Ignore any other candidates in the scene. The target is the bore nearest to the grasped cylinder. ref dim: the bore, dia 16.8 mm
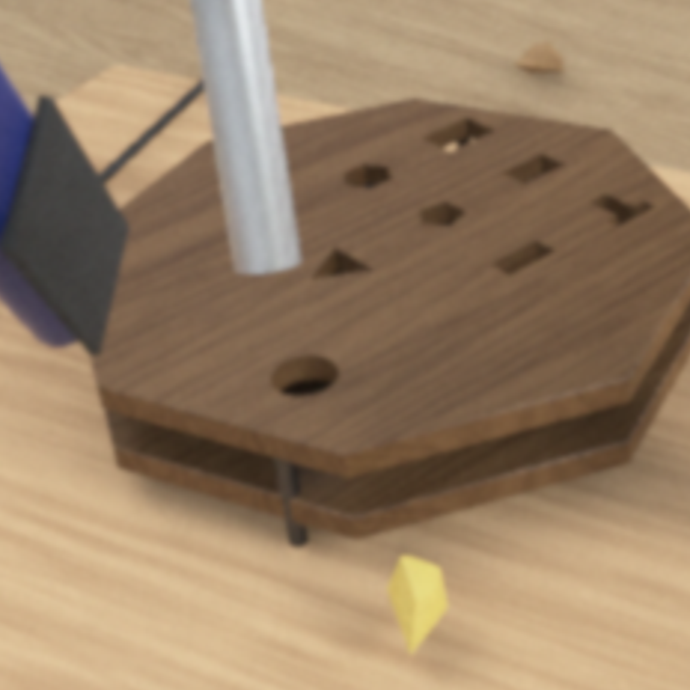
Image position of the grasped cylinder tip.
[268, 265]
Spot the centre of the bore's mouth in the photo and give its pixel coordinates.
[304, 375]
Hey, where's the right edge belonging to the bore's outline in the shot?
[338, 370]
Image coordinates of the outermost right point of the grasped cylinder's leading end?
[301, 260]
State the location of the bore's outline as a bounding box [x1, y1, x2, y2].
[270, 355, 339, 396]
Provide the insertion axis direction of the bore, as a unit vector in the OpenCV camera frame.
[0.06, 0.83, 0.55]
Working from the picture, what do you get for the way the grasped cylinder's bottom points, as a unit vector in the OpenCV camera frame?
[0.12, 0.96, 0.25]
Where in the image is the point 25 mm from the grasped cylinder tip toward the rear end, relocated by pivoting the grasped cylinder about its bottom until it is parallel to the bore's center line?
[252, 169]
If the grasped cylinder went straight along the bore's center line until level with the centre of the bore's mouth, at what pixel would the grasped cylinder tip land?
[286, 378]
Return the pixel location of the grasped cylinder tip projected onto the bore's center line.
[287, 262]
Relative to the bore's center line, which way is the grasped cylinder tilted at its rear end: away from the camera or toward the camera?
Away
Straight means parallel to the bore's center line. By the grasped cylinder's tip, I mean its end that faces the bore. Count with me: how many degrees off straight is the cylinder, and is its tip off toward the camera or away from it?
19 degrees, toward the camera.
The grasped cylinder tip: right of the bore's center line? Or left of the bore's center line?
Left
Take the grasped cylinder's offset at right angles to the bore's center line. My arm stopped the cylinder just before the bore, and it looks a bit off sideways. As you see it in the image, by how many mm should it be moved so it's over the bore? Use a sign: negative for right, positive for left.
-4.5 mm
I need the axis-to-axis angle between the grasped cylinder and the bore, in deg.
19 degrees
